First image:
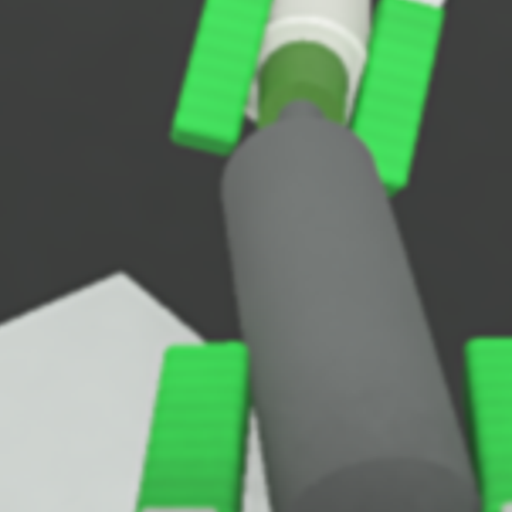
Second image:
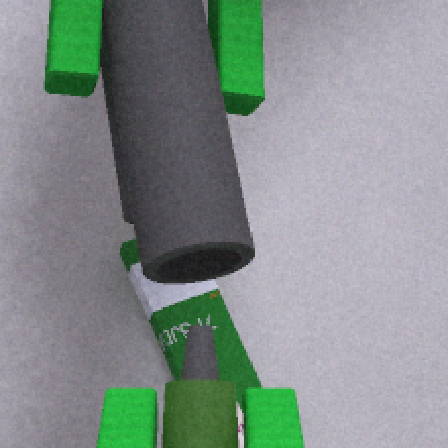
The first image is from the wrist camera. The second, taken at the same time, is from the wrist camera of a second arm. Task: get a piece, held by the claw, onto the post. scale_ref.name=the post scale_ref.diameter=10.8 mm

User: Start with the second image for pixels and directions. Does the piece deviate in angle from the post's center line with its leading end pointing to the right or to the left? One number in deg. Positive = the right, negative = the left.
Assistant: 10
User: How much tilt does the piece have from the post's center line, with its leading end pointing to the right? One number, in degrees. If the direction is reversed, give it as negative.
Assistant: 10
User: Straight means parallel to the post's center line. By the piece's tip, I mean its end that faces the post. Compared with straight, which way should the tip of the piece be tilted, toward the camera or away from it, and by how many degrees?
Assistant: Away from the camera, 4°
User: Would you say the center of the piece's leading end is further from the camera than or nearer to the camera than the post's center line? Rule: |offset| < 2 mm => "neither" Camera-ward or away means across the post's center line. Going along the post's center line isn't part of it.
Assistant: neither
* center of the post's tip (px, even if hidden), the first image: [299, 151]
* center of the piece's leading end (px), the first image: [300, 184]
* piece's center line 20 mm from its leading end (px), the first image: [327, 301]
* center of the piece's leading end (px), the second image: [199, 265]
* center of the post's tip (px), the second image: [200, 327]
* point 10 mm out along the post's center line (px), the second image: [200, 257]
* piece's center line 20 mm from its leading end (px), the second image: [175, 139]
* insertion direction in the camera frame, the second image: [0.00, 1.00, -0.07]
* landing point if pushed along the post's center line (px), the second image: [199, 326]
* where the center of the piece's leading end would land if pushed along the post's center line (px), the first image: [302, 148]
